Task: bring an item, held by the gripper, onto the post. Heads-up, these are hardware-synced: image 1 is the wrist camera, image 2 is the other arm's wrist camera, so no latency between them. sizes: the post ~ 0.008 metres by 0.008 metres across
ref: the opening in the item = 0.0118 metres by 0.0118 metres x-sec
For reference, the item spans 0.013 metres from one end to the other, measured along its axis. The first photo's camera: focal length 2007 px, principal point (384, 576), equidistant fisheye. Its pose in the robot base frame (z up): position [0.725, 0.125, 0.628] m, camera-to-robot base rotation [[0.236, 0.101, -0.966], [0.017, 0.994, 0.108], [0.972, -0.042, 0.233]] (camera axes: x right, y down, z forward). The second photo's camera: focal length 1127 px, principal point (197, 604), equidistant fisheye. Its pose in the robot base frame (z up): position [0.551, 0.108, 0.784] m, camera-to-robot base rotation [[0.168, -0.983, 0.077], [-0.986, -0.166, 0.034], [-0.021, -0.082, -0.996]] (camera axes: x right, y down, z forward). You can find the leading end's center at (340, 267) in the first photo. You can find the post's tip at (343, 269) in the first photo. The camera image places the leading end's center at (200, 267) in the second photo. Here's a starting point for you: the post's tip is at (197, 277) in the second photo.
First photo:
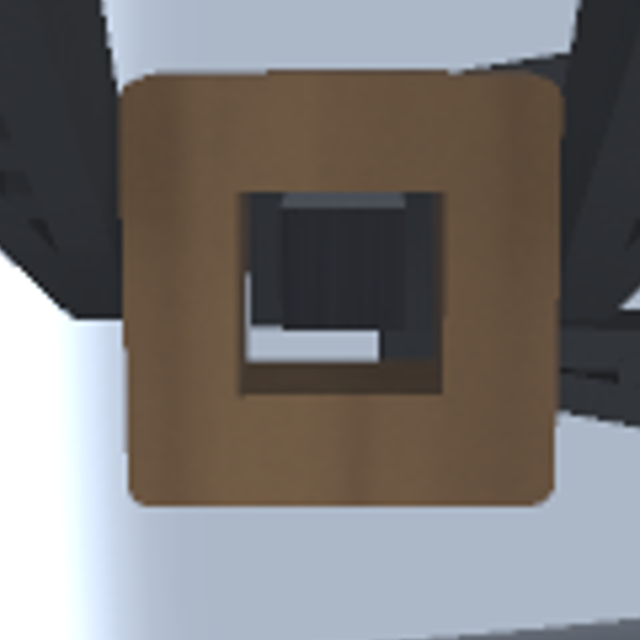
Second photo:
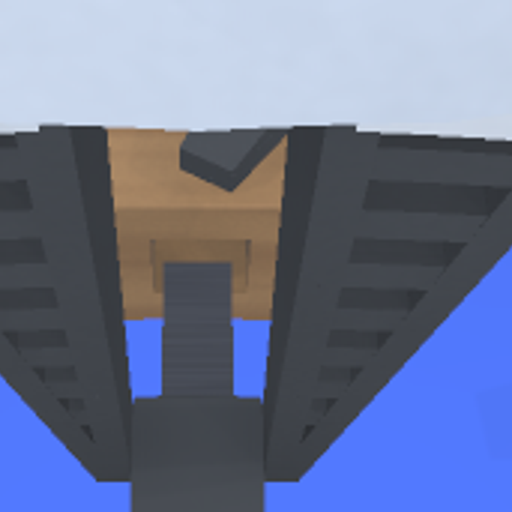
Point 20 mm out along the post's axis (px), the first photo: (344, 315)
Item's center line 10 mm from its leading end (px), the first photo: (340, 288)
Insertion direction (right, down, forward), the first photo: [-0.02, -0.27, 0.96]
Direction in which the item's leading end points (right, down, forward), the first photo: [-0.02, -0.27, 0.96]
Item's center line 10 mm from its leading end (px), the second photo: (200, 203)
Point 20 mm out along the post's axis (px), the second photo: (197, 152)
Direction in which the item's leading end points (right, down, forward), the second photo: [0.00, 0.96, -0.29]
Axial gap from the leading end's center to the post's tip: 2 mm
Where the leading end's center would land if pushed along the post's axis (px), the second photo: (200, 278)
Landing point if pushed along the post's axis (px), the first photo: (340, 264)
